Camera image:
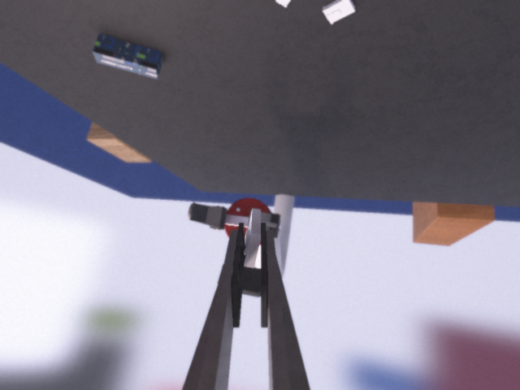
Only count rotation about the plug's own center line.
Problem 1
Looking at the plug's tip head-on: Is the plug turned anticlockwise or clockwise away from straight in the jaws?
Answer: anticlockwise

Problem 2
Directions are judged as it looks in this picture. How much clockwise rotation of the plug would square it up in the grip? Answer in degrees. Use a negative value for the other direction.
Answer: -11.2

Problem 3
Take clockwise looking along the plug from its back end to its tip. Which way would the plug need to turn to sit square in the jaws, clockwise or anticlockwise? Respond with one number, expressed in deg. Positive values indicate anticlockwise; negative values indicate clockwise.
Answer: +11.2

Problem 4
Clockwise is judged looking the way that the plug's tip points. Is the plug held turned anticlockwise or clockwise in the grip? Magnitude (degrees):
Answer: clockwise, 11.2°
